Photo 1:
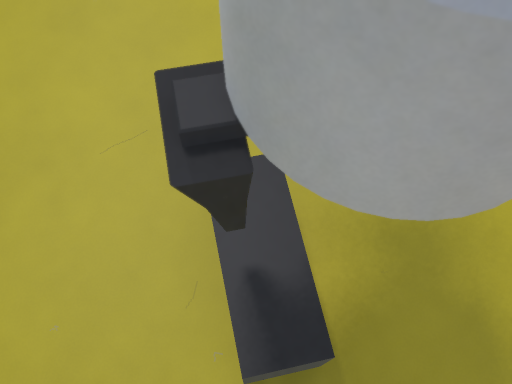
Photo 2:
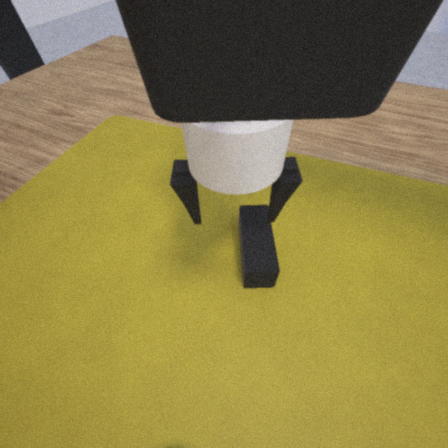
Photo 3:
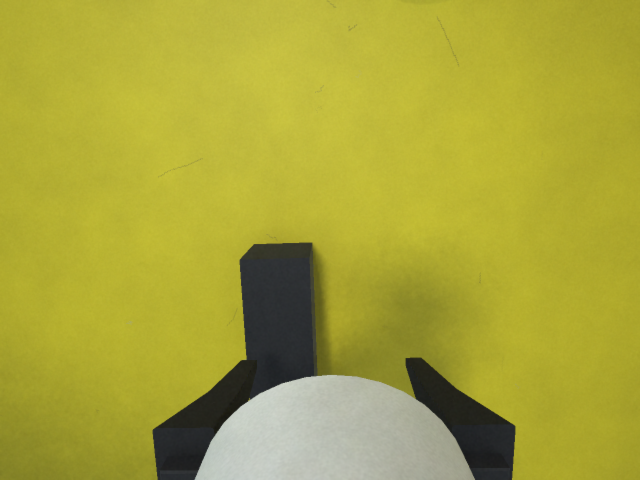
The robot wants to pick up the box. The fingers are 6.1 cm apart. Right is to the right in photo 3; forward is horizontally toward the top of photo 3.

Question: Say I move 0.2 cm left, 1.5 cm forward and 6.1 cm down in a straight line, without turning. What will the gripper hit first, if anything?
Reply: The box
